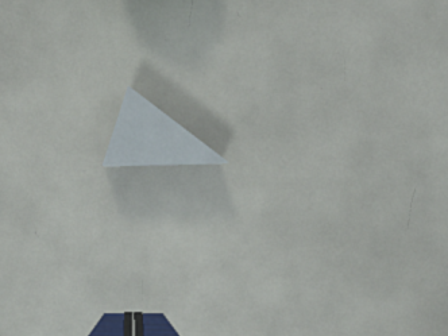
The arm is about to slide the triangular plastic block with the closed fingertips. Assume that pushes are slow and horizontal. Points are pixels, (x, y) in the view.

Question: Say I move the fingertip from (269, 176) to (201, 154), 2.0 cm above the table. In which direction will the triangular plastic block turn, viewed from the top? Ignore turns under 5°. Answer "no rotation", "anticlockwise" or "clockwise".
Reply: no rotation

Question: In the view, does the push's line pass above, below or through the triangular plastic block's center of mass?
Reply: Through it

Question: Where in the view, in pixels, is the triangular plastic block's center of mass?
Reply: (152, 139)

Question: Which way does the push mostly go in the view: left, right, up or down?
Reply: left
